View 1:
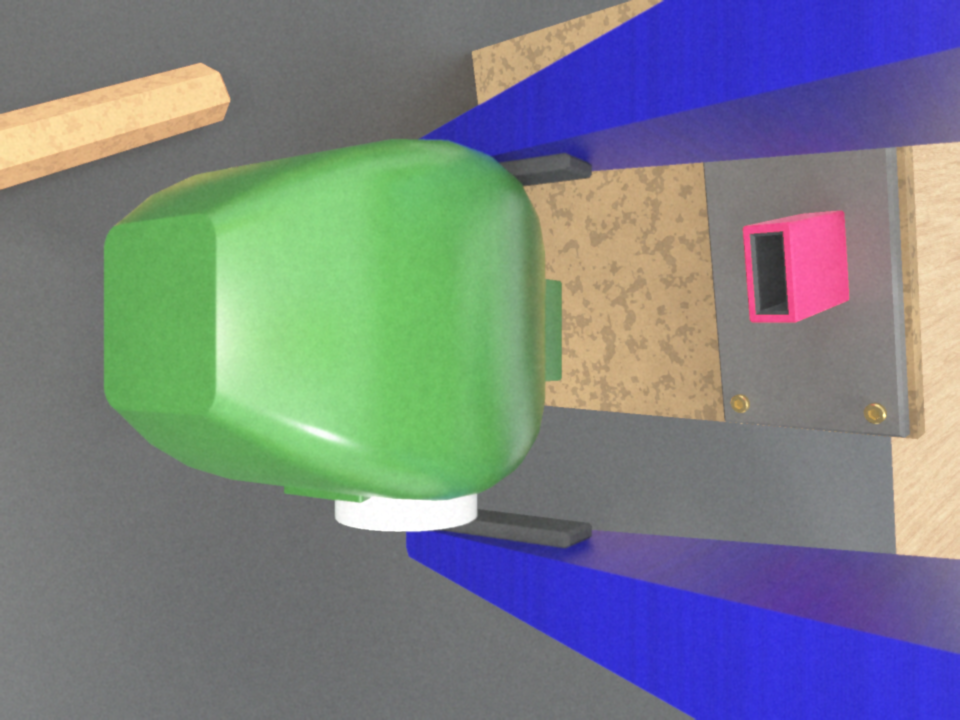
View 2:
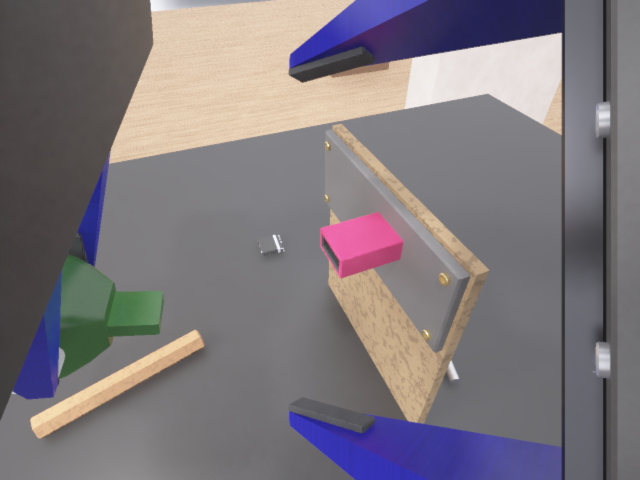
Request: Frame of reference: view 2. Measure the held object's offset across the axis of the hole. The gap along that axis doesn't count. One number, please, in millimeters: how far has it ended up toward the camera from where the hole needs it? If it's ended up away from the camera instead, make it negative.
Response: -3.9 mm

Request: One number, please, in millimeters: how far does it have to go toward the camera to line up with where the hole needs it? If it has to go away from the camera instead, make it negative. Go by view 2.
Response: +3.9 mm

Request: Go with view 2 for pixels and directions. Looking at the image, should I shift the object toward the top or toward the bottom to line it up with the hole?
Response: Shift it toward the top of the image.

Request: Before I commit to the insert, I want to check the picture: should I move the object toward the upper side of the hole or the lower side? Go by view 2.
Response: Move it toward the upper side in the picture.

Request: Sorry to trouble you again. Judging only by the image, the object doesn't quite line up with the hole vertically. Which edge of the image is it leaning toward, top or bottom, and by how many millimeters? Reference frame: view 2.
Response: Bottom, 2.8 mm

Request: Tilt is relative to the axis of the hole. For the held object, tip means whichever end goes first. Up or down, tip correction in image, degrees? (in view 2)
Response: Up 16°

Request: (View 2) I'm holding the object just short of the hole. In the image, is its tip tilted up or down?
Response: Down

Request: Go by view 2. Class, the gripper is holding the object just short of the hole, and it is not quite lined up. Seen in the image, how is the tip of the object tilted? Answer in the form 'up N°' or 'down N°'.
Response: down 16°
